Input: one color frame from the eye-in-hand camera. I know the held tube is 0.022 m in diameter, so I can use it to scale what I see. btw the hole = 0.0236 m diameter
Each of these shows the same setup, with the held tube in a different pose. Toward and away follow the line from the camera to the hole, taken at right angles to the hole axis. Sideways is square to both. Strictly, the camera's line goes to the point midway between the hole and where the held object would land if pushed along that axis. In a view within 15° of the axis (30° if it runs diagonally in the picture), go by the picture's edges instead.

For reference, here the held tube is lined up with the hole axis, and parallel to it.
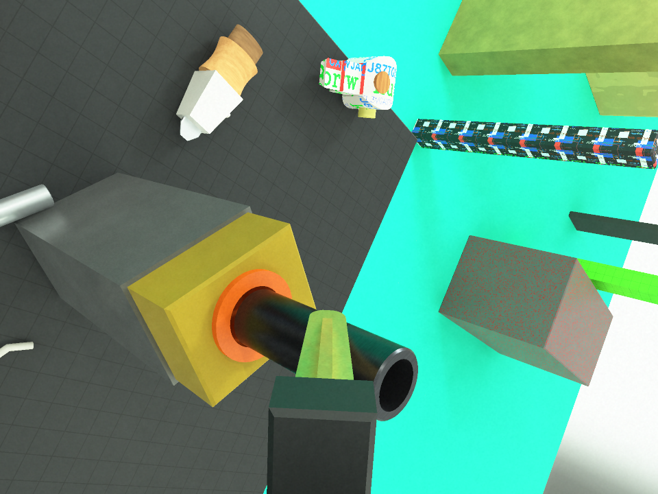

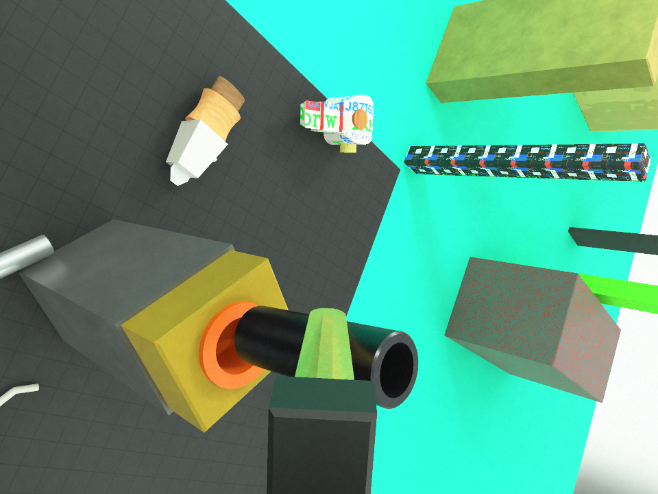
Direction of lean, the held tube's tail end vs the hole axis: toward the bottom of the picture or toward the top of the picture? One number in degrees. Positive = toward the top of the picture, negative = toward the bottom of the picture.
5

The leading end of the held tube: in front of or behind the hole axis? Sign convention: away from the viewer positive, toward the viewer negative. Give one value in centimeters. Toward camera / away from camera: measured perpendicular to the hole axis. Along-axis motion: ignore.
-0.86

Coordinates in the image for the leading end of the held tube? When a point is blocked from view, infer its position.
(258, 335)

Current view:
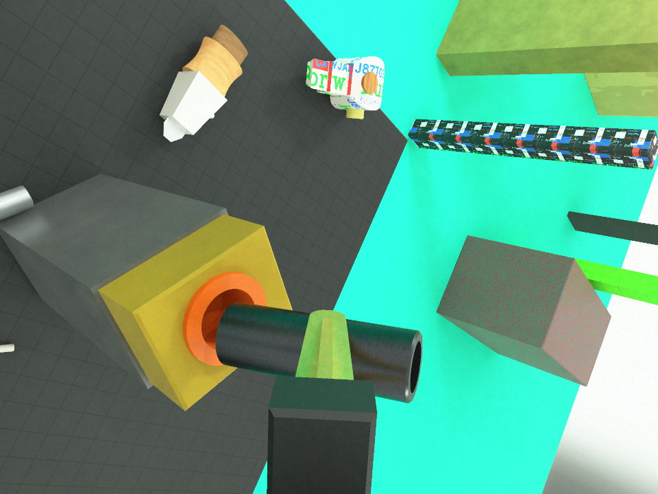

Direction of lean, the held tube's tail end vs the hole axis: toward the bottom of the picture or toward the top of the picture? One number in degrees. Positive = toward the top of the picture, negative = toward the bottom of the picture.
16

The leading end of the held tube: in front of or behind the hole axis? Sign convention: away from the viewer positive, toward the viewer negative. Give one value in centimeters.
-0.44

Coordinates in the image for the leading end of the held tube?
(233, 333)

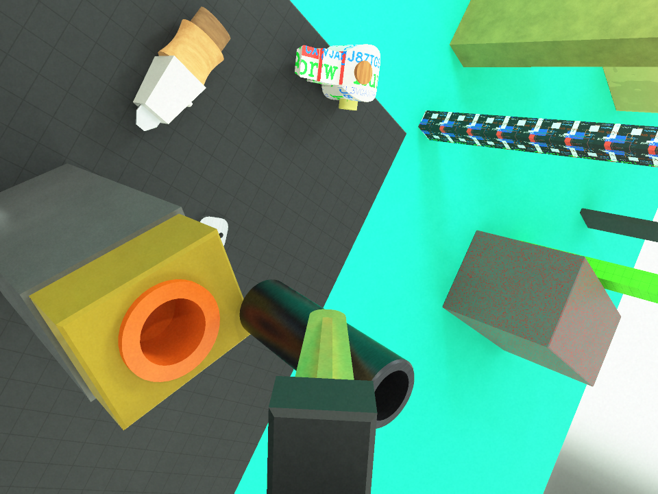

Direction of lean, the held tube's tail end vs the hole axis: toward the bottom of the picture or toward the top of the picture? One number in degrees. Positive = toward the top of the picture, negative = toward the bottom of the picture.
-5

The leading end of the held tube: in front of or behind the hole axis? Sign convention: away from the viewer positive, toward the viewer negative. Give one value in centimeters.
2.46

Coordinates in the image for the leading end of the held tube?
(265, 307)

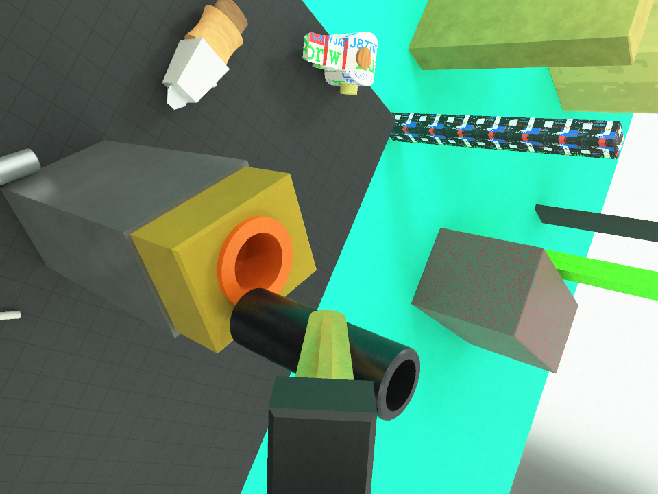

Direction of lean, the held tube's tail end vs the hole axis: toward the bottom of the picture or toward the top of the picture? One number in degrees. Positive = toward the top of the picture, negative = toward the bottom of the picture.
-1

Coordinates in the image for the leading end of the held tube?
(253, 316)

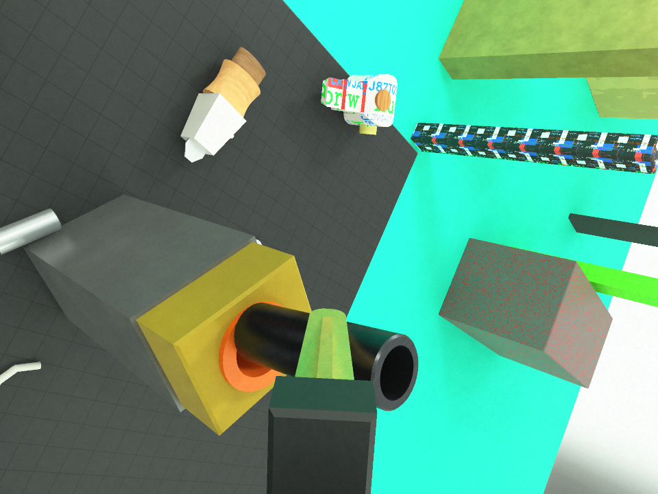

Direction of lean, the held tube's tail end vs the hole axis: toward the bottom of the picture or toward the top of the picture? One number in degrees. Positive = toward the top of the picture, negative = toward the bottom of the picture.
7

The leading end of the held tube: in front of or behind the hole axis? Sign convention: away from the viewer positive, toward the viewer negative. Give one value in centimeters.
-0.71

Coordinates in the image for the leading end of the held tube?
(258, 332)

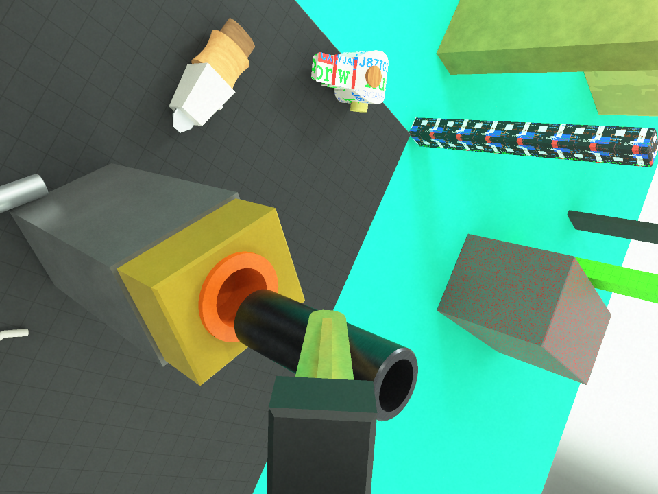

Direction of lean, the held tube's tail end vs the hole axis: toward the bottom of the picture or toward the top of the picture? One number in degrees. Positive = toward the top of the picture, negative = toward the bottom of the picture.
0

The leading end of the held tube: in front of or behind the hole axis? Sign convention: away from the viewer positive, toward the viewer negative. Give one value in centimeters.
0.21

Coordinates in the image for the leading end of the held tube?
(258, 317)

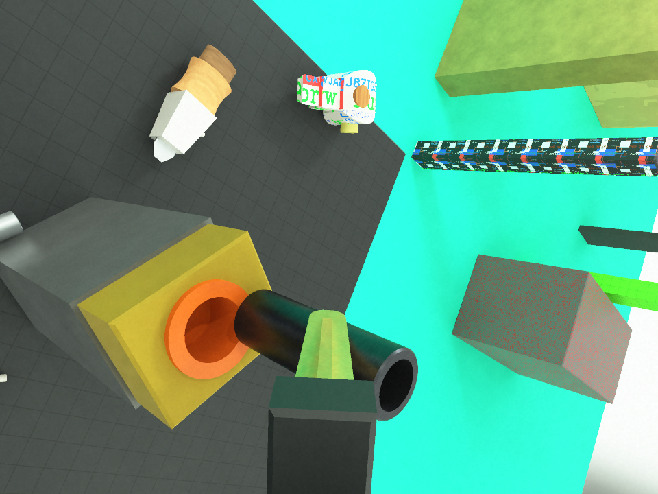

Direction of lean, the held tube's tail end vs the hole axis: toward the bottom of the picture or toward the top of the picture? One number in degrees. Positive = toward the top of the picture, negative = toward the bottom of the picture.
-3

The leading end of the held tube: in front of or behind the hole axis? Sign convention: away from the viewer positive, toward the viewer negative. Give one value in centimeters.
1.37

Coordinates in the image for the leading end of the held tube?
(258, 317)
